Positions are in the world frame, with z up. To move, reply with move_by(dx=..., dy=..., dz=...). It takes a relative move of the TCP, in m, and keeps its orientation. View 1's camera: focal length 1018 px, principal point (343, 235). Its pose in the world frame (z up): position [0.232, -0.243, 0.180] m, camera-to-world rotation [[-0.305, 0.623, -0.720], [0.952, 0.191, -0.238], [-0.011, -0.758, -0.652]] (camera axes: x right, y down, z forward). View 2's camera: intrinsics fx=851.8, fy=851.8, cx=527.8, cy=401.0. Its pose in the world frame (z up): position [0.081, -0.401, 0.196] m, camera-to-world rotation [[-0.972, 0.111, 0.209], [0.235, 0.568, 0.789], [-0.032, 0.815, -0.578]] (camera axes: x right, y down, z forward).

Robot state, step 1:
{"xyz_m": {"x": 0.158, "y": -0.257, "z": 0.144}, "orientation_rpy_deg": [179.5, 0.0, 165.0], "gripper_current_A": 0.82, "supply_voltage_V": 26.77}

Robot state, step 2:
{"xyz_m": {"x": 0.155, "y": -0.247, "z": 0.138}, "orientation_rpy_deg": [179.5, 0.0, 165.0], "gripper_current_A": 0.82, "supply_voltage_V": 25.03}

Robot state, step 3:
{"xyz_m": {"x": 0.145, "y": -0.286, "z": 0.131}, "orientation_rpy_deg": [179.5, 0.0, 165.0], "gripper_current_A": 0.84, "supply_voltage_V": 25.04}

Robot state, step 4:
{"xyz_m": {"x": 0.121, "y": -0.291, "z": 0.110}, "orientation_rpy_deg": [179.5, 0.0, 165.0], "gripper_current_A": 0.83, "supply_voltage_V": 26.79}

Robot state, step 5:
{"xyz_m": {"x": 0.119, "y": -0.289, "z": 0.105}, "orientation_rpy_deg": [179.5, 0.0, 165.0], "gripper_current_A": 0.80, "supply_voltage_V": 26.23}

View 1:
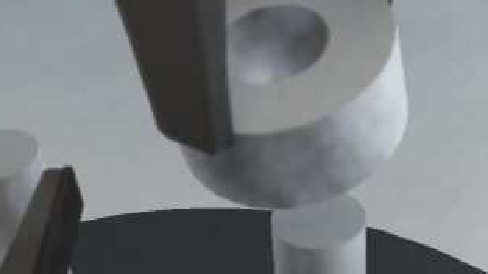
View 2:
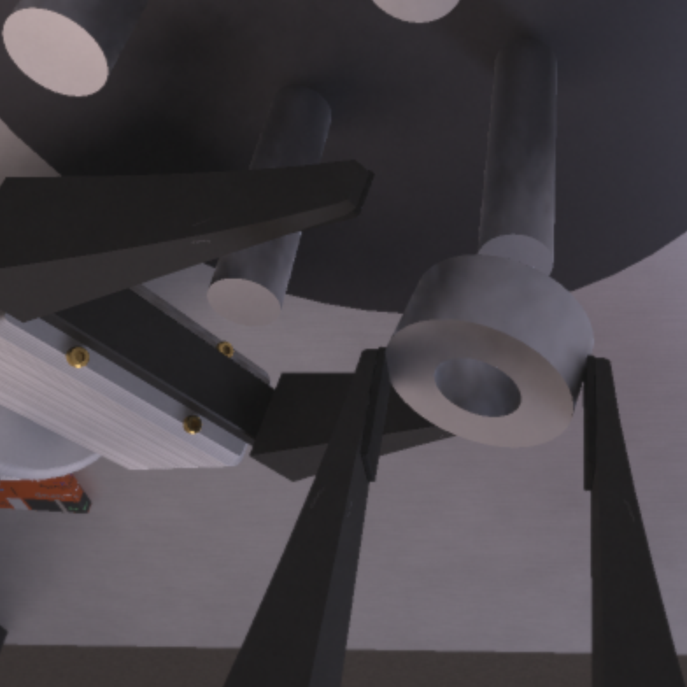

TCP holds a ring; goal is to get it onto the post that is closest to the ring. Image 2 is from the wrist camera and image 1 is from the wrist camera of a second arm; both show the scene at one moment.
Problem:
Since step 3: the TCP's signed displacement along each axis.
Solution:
{"x": -0.026, "y": -0.003, "z": -0.026}
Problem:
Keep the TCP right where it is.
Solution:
move_by(dx=0.000, dy=0.000, dz=0.000)
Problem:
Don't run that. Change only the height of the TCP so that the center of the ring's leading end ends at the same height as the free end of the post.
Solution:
move_by(dx=0.000, dy=0.000, dz=-0.018)
